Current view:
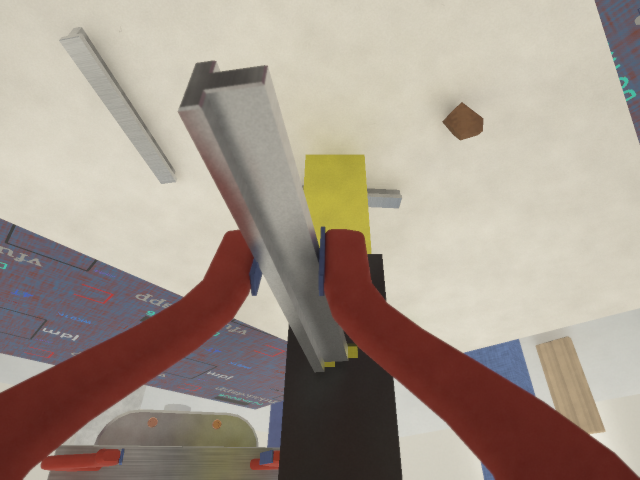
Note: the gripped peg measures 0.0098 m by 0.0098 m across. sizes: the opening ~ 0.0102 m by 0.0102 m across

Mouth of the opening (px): [340, 350]
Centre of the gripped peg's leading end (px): [331, 355]
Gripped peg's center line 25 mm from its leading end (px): [317, 317]
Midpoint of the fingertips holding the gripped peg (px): [295, 235]
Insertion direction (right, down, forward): [0.01, 0.60, 0.80]
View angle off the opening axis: 21°
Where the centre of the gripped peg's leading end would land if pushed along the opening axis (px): [331, 358]

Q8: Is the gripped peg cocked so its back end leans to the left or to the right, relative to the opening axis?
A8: Left

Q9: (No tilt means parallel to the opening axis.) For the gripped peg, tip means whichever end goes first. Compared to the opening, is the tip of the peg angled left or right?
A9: Right.

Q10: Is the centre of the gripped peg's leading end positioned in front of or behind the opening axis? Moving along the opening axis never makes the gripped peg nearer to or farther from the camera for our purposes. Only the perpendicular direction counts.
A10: In front
